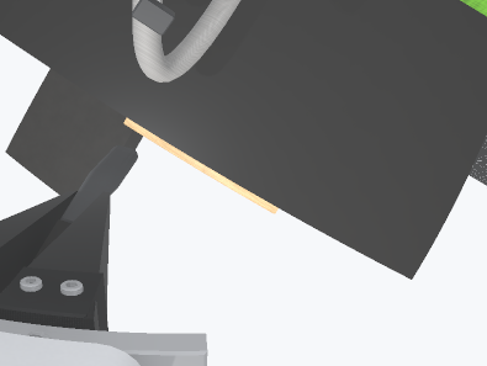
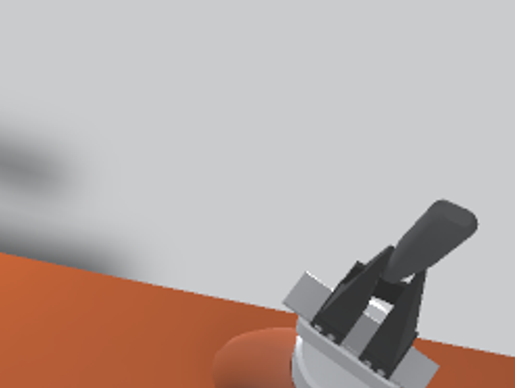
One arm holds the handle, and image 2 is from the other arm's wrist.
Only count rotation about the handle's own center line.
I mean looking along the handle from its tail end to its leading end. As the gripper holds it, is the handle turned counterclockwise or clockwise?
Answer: clockwise

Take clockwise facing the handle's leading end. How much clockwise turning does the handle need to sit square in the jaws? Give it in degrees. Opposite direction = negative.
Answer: 13.7

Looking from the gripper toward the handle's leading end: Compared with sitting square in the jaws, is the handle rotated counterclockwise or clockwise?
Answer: clockwise
